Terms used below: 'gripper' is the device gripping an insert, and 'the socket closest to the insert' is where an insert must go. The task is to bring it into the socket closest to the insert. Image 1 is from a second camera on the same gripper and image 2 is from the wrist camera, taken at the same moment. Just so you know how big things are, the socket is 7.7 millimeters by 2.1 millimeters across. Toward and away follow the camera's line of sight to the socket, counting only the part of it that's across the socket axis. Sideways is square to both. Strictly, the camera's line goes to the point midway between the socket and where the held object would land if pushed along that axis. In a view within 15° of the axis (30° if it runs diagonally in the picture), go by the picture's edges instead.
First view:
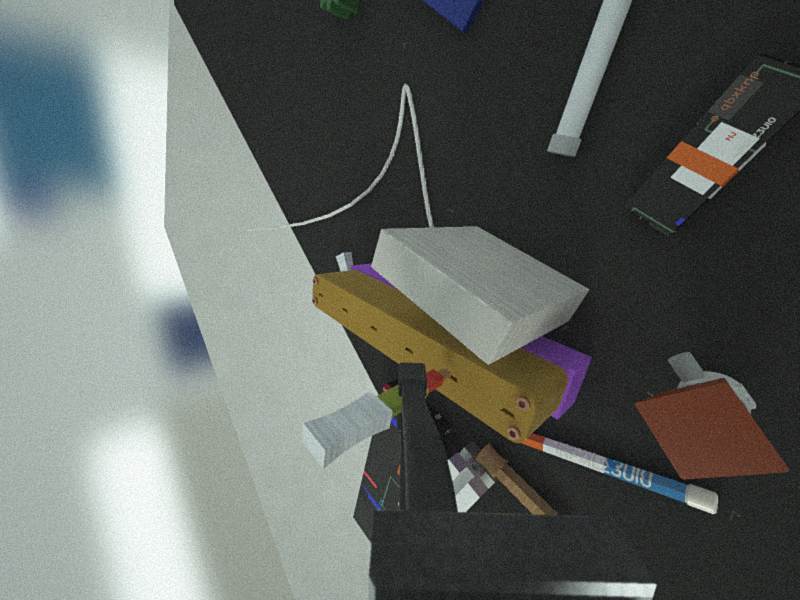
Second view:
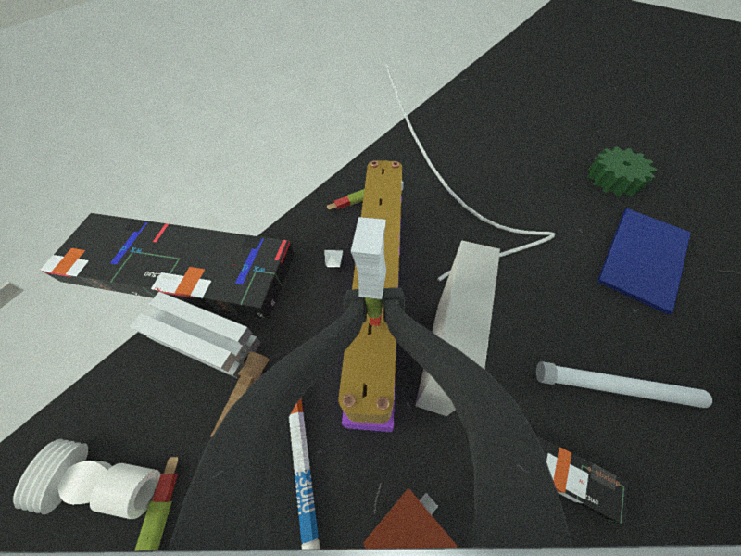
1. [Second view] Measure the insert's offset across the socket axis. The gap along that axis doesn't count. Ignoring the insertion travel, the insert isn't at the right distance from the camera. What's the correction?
Bring it closer to the camera.

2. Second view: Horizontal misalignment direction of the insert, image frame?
right

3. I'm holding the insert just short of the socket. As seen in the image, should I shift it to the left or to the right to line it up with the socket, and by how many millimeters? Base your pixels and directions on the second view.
To the left, 3.9 mm
